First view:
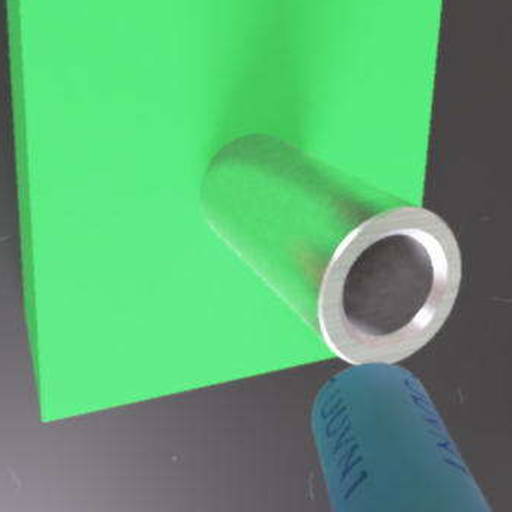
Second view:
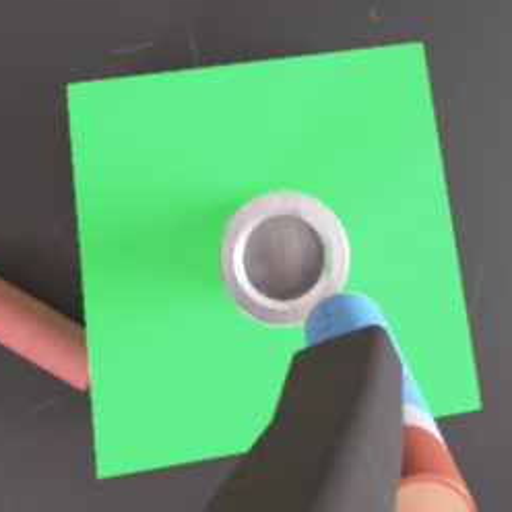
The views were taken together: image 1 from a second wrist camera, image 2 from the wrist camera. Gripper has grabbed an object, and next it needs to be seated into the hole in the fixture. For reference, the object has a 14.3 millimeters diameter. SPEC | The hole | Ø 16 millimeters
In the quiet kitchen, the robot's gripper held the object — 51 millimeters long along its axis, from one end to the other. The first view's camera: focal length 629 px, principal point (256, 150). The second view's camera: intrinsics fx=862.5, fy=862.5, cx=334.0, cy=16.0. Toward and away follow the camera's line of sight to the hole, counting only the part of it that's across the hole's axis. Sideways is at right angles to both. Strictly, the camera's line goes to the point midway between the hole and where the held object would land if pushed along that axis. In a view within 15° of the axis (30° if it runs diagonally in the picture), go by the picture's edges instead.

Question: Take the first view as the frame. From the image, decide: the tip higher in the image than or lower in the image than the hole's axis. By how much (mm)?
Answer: Lower, 14.3 mm

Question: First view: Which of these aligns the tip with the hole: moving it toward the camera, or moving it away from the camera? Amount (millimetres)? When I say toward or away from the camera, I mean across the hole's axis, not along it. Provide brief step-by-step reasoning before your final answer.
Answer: Tip at (369, 412), hole at (394, 289)
Gap along the axis ≈ 13.4 mm
Pushed straight in, it lands at (315, 355)
Its miss has a component of 20.1 px toward the camera
Scale that way ≈ 5.34 px/mm
Offset = 20.1 / 5.34 = 3.8 mm
So: Away, 3.8 mm

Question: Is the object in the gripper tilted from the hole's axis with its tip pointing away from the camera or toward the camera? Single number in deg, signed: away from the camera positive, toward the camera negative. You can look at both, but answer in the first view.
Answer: 14

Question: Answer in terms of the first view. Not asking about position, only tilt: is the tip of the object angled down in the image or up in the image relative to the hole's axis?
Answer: Up
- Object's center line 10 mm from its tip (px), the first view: (393, 474)
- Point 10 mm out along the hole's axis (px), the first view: (440, 322)
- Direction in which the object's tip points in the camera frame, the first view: [-0.08, -0.25, 0.97]
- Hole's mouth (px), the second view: (284, 257)
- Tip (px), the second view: (342, 330)
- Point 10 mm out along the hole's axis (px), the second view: (287, 261)
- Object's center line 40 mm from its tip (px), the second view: (398, 478)
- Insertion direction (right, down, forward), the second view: [-0.12, 0.21, 0.97]
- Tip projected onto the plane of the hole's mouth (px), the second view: (333, 320)

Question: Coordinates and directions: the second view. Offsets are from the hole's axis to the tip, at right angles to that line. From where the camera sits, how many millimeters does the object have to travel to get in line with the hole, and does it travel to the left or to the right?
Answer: 9.5 mm, to the left

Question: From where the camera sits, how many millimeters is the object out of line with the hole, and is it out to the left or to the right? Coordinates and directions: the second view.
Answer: 9.5 mm, to the right

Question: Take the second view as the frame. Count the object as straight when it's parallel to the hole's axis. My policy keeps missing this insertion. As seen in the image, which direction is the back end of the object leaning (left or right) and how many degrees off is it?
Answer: Right, 3 degrees

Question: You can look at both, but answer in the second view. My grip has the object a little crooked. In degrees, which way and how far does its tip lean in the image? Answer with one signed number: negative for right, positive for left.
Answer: 3°

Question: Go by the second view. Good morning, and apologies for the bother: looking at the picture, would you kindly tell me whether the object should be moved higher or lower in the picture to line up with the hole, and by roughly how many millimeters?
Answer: Higher, by 11.3 mm
